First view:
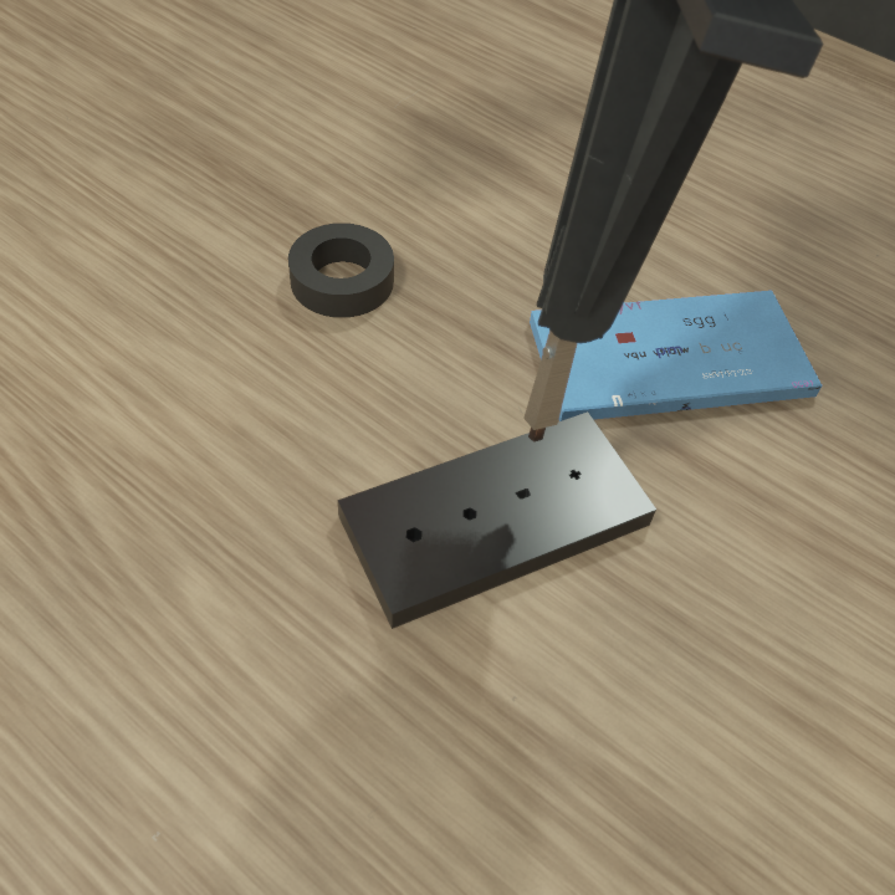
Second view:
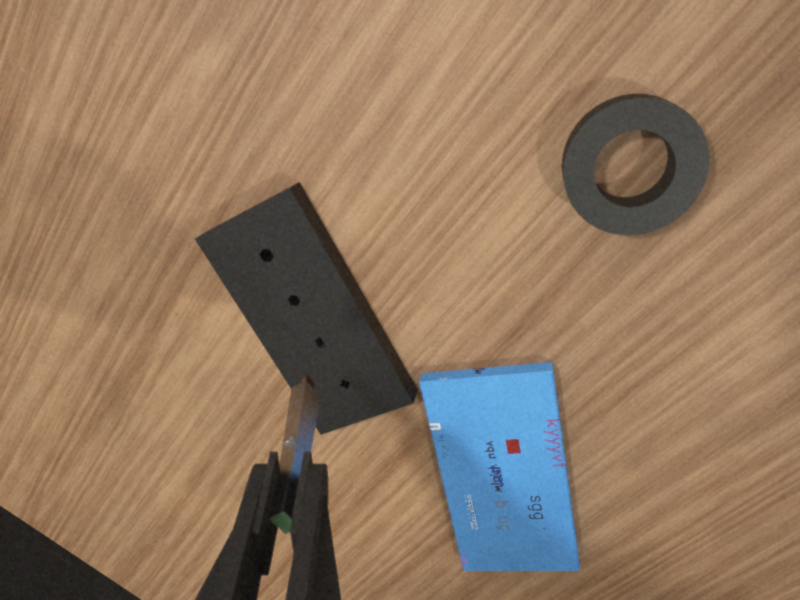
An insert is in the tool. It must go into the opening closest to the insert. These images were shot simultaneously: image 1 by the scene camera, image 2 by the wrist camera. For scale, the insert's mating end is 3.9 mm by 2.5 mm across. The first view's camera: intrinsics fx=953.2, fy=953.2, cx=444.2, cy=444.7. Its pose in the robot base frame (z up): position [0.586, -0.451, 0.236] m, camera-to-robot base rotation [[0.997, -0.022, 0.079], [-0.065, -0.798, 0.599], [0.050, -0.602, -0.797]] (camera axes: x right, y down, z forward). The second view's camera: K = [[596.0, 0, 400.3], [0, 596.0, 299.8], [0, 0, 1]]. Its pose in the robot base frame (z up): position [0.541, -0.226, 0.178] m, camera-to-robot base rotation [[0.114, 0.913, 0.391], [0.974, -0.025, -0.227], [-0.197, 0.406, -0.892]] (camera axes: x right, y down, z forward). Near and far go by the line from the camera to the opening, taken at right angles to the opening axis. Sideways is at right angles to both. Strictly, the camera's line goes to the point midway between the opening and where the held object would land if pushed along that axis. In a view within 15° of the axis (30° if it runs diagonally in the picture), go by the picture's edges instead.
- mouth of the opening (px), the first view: (523, 493)
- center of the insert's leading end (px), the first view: (535, 438)
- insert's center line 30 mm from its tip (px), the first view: (560, 347)
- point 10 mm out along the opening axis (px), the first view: (527, 473)
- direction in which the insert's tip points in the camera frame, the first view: [-0.15, 0.76, 0.63]
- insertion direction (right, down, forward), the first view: [-0.05, 0.60, 0.80]
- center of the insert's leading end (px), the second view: (308, 380)
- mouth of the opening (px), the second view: (320, 343)
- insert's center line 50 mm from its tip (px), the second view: (286, 511)
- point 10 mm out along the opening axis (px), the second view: (310, 357)
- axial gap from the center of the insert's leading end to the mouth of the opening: 22.1 mm
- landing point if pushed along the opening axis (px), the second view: (330, 346)
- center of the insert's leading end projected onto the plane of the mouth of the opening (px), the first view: (526, 484)
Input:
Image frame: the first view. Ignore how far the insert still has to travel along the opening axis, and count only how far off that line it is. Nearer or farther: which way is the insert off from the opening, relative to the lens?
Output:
Farther
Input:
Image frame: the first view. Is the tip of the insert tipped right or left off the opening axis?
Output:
left
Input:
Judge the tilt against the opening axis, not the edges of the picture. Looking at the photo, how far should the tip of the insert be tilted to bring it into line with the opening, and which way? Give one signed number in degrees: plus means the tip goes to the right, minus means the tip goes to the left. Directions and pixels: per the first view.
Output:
2.7°
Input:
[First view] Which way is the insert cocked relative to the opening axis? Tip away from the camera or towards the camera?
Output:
towards
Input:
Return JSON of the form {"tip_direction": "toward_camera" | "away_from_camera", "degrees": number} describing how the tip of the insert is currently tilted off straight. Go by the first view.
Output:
{"tip_direction": "toward_camera", "degrees": 13.9}
